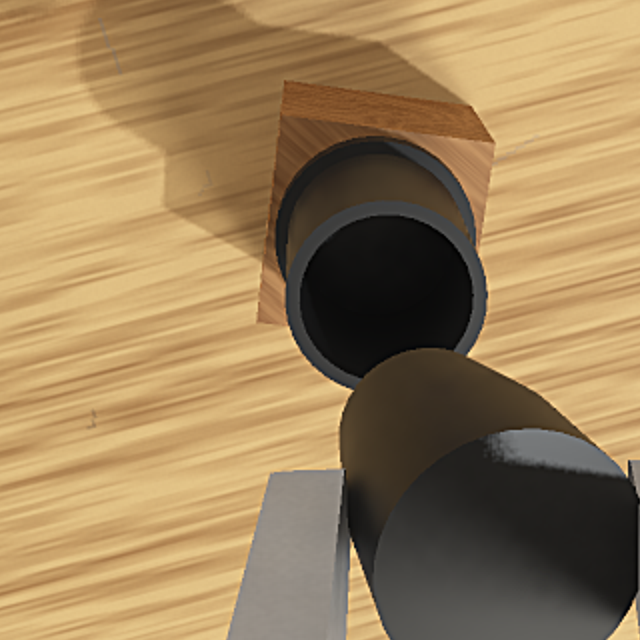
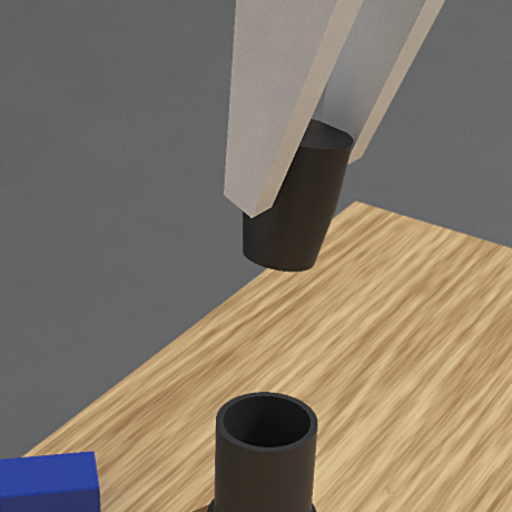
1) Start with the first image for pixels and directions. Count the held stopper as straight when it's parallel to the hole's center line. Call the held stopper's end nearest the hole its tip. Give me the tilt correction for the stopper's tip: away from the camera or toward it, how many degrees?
Away from the camera, 2°
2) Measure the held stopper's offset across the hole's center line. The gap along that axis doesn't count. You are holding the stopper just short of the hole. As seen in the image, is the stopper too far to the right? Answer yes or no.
Yes
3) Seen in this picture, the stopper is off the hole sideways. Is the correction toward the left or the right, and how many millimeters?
Toward the left, 1.4 mm
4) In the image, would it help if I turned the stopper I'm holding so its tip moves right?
Yes
